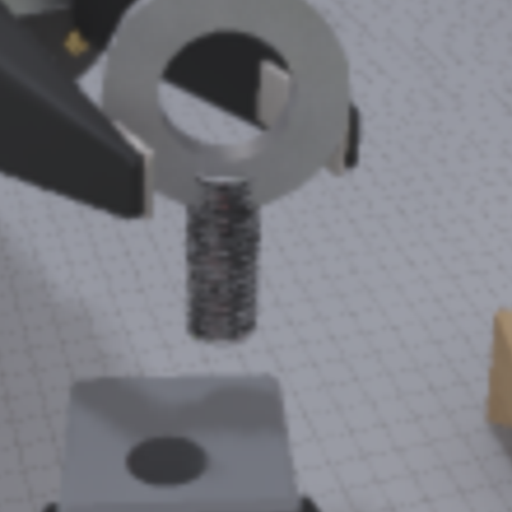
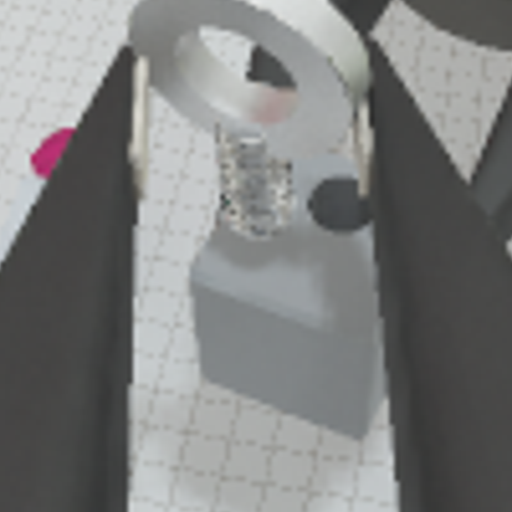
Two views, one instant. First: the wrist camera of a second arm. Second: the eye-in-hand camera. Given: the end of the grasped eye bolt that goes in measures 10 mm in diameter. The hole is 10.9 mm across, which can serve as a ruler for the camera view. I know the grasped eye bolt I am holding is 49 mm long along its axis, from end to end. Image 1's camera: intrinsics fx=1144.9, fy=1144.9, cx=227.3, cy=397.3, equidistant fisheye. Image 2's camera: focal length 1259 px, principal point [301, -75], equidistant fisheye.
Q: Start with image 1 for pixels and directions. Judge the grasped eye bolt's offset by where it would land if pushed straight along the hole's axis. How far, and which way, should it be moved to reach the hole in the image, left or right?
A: 7 mm left
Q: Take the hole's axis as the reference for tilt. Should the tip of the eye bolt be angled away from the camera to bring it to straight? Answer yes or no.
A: yes
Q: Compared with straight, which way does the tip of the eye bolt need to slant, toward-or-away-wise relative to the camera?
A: Away from the camera
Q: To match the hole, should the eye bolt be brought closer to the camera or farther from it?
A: Closer
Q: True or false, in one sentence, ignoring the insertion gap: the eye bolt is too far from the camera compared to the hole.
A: True, it is too far from the camera.
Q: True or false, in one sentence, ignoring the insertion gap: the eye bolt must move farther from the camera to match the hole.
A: False, it must not move farther from the camera.
